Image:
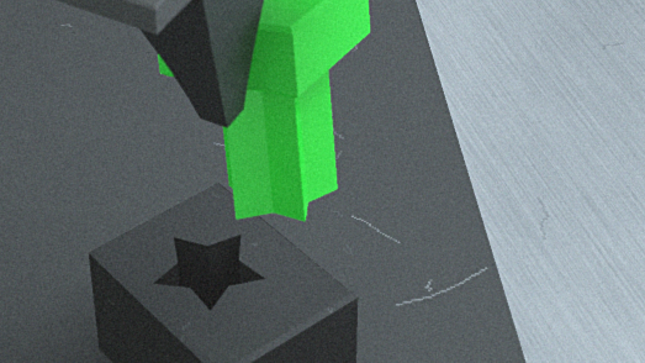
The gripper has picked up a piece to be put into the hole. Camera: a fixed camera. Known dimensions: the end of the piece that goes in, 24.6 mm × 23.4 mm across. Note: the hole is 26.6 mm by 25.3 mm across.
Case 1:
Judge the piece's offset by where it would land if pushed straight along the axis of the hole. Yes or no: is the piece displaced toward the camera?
Yes
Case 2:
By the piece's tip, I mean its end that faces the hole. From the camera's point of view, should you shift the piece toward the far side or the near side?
The far side
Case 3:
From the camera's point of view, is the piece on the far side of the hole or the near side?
The near side
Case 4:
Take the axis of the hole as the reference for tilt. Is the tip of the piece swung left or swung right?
It's swung right.
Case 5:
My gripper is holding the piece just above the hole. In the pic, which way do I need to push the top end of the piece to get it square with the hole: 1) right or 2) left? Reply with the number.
1
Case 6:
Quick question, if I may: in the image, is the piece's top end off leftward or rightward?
It is off 3.5° leftward.
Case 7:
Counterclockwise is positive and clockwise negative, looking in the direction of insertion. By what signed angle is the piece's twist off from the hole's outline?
+22.2°
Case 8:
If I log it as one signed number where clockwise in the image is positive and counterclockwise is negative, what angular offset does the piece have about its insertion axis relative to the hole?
-22.2°
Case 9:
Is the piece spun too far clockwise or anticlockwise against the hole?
anticlockwise
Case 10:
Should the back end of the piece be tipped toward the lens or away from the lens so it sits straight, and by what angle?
Toward the lens, 12.1°
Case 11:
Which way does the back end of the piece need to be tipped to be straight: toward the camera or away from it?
The back end needs to be tipped toward the camera.
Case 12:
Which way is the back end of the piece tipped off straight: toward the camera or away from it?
The back end is tipped away from the camera.
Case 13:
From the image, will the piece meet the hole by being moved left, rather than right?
Yes
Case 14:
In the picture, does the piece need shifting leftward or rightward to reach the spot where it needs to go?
It needs shifting leftward.
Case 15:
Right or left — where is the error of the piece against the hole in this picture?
Right
